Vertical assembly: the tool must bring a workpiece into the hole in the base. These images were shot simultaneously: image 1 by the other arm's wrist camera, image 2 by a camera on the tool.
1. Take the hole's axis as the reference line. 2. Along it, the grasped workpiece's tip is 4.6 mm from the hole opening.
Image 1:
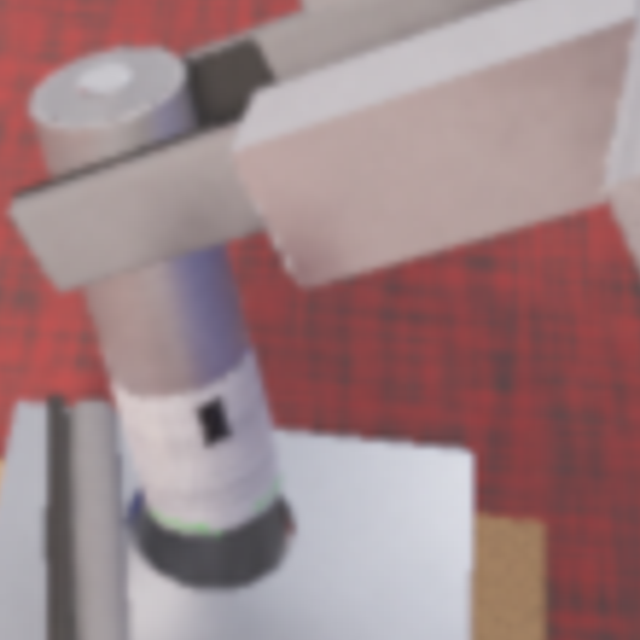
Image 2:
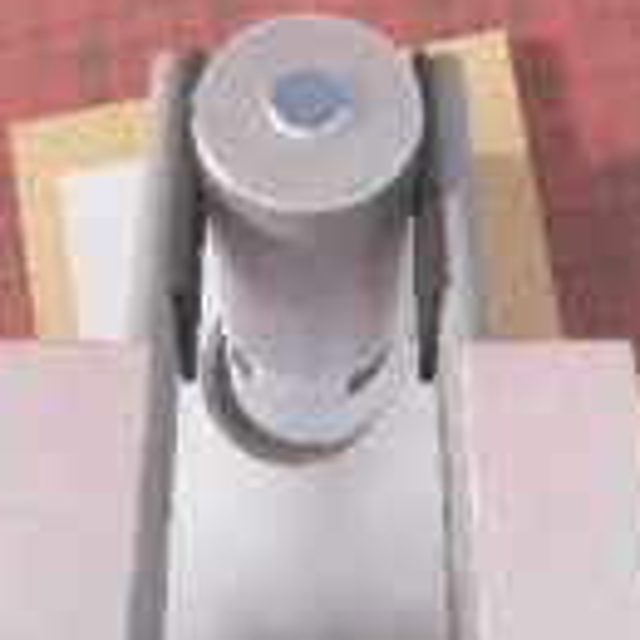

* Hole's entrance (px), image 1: [210, 523]
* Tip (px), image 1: [215, 489]
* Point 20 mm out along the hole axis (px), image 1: [219, 438]
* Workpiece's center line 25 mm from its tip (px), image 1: [179, 357]
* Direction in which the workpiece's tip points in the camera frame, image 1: [0.27, 0.77, 0.57]
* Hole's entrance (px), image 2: [292, 372]
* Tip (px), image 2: [310, 369]
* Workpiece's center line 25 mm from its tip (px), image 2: [309, 297]
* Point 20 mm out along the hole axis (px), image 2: [268, 368]
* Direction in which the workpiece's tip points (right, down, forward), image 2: [0.00, 0.50, 0.86]
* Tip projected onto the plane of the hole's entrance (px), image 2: [314, 369]
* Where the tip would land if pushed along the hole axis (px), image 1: [213, 508]
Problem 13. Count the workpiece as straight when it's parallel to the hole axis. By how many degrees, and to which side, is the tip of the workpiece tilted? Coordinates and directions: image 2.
7° to the left
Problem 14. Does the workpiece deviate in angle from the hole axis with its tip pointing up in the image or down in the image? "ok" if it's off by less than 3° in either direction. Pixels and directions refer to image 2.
Down
